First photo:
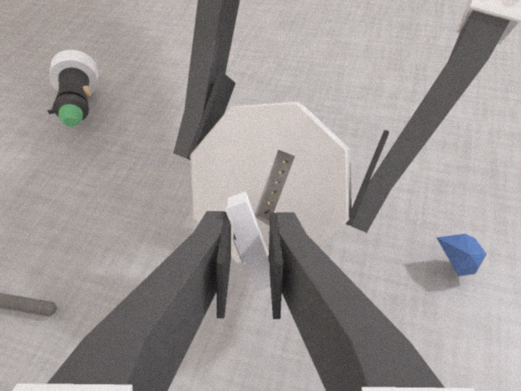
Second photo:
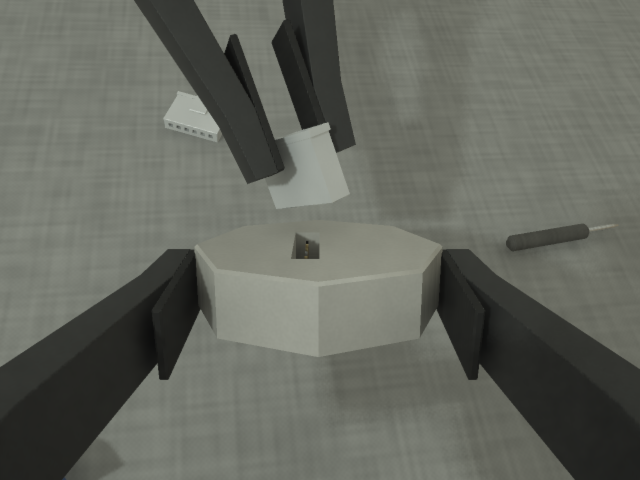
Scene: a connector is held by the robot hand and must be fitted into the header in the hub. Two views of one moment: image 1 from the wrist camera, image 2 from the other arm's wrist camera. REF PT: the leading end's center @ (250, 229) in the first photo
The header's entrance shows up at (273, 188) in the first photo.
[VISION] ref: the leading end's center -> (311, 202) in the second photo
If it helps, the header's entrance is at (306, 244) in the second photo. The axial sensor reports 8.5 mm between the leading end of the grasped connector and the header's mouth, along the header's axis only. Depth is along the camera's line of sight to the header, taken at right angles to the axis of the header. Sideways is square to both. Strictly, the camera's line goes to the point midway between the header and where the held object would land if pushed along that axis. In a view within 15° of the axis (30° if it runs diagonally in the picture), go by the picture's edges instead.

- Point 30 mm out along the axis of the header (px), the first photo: (250, 195)
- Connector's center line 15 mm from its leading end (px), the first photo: (251, 242)
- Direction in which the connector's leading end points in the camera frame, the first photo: [-0.04, -0.20, 0.98]
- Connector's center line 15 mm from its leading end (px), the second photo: (293, 154)
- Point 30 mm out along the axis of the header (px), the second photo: (305, 130)
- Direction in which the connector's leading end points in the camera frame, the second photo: [0.33, 0.92, 0.23]
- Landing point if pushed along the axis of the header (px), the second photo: (311, 231)
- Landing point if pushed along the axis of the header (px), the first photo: (256, 226)
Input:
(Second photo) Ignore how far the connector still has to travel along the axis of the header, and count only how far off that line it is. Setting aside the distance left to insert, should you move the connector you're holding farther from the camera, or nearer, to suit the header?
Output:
Nearer
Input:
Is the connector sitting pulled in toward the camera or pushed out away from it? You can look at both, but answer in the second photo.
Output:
Pushed out away from the camera, 16 mm.
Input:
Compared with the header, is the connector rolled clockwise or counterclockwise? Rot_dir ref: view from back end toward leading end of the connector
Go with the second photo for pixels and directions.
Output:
Counterclockwise
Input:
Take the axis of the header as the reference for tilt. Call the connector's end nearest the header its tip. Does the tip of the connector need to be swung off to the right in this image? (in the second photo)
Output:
No.
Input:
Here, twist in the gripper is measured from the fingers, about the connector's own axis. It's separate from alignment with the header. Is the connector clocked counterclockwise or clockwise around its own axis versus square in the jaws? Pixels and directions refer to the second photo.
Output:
Counterclockwise
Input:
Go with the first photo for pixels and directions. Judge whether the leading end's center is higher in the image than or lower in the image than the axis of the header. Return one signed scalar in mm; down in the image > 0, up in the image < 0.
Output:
10
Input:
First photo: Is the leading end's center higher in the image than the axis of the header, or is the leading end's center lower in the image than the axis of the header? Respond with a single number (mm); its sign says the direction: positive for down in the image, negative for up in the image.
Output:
10
